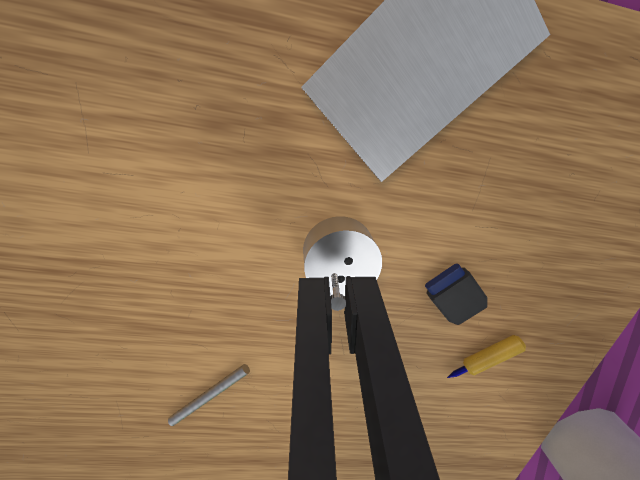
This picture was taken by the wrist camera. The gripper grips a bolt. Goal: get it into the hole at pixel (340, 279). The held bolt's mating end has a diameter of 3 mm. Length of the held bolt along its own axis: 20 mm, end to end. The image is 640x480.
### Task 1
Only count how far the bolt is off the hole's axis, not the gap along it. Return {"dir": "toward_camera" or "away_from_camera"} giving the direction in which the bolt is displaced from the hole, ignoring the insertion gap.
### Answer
{"dir": "toward_camera"}

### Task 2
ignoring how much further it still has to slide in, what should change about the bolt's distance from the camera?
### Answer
make it farther

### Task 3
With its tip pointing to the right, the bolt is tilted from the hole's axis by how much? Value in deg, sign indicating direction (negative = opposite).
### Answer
4

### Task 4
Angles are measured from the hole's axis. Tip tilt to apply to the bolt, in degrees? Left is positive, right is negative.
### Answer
+4°

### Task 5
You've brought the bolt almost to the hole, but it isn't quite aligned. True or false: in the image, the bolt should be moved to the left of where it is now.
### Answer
False

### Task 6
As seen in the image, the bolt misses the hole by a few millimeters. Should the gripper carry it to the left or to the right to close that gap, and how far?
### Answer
To the right, 2.5 mm

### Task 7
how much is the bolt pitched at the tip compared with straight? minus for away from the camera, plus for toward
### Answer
+3°

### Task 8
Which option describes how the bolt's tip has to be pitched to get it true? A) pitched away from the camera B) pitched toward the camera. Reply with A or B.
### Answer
A

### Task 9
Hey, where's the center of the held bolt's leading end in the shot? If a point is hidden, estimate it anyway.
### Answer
[334, 275]

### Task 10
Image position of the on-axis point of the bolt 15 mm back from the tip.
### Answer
[336, 296]

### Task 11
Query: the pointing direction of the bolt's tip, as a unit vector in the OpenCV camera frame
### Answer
[-0.03, -0.48, 0.88]

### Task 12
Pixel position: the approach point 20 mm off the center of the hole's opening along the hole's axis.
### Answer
[347, 303]

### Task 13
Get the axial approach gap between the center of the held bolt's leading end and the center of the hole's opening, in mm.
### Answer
7.5

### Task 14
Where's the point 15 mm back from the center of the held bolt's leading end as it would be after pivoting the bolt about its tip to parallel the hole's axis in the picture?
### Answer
[338, 294]

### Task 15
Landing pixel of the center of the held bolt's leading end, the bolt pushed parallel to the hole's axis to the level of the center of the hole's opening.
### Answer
[332, 267]

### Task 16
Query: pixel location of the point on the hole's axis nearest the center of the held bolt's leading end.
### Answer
[343, 287]
